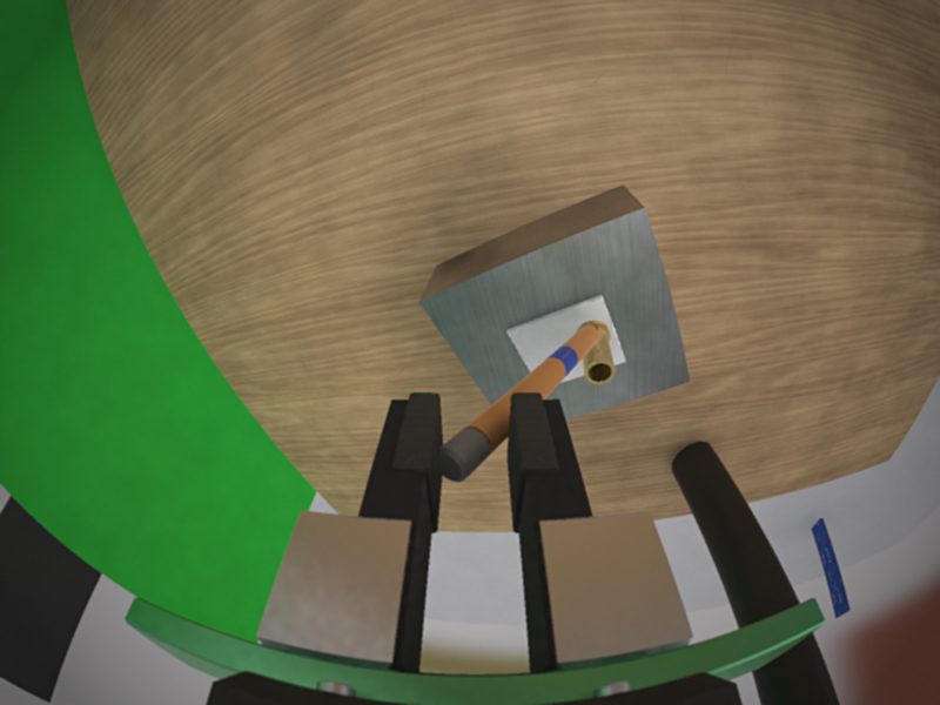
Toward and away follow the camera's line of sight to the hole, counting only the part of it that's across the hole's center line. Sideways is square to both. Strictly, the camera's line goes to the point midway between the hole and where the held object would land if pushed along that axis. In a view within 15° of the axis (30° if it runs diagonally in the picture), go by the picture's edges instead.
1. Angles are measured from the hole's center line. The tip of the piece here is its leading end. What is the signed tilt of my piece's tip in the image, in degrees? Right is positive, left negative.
20°
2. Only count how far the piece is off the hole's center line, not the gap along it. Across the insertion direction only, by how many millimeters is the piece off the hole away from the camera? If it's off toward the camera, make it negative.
-29 mm
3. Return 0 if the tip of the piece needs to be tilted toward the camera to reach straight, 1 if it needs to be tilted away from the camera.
0
